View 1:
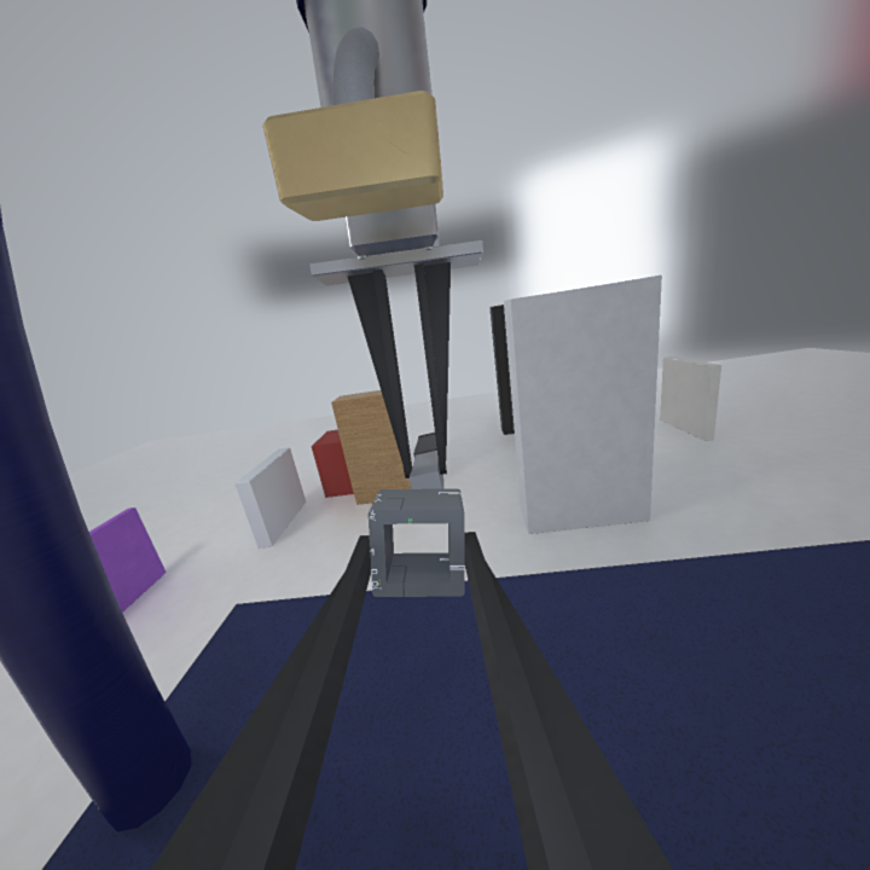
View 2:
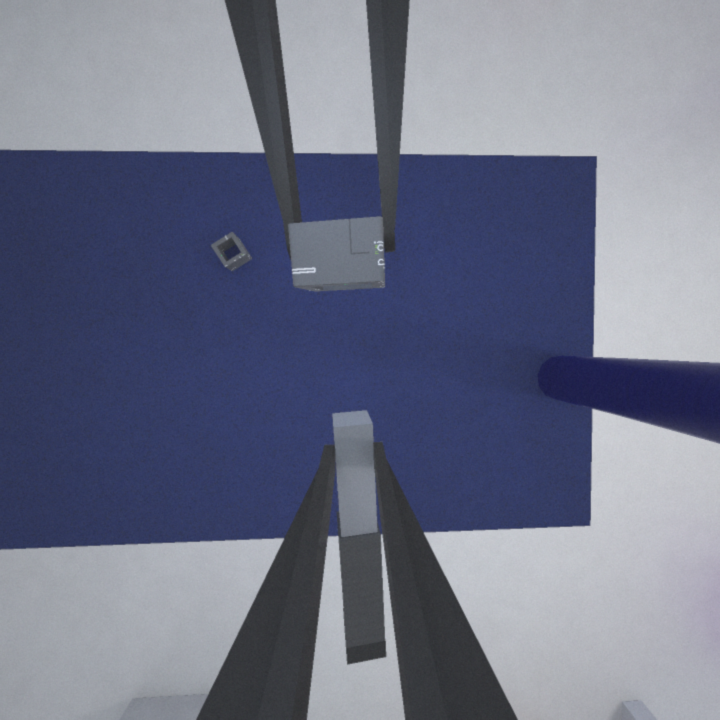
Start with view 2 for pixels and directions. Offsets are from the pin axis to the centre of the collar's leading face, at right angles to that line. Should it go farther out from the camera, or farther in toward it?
Farther out from the camera, 3 mm.

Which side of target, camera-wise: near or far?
Near.
